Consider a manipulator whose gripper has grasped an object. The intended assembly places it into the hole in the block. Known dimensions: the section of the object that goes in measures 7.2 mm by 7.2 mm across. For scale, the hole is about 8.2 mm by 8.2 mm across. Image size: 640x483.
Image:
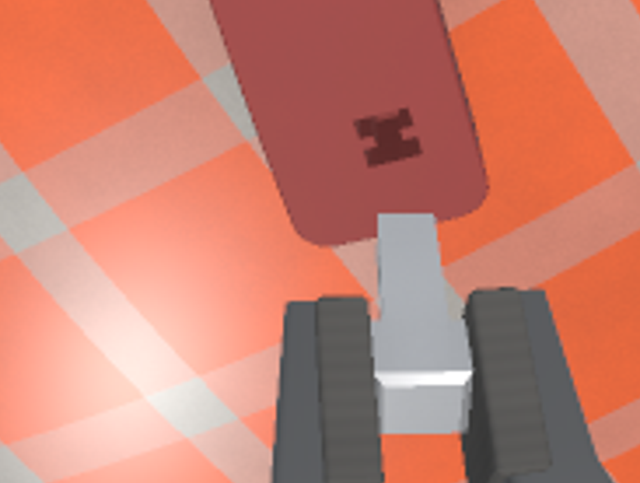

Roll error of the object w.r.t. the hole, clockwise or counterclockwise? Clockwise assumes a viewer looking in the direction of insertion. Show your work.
Across its tip, its midline runs from (376, 233) to (432, 233)
Matched to the hole, that would run from (377, 239) to (431, 226)
So it's rolled about 17° clockwise
Answer: clockwise

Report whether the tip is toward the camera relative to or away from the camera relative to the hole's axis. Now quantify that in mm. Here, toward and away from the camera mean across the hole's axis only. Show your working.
Tip at (404, 233), hole at (388, 138)
Gap along the axis ≈ 20.0 mm
Pushed straight in, it lands at (399, 160)
Its miss has a component of 22.1 px away from the camera
Scale that way ≈ 5.81 px/mm
Offset = 22.1 / 5.81 = 3.8 mm
Answer: away, 3.8 mm

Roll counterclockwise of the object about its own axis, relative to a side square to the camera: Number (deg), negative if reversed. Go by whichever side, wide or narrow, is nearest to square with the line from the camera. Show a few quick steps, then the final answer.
Across its tip, its midline runs from (376, 233) to (432, 233)
Square to the camera, that would run from (376, 235) to (432, 231)
So it's rolled about 6° clockwise
Answer: -6

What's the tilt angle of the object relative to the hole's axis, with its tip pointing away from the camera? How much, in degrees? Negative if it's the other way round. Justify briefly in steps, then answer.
Tip at (404, 233)
30 mm back along its center line: (421, 399)
If it were straight, that would be at (416, 385)
The difference has a component of 14.9 px away from the camera
At about 6.56 px/mm, that's 14.9 / 6.56 = 2.3 mm
Its tail end leans asin(2.3 / 30) = 4° that way, so its tip points toward the camera
Answer: -4

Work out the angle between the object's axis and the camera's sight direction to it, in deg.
38 deg
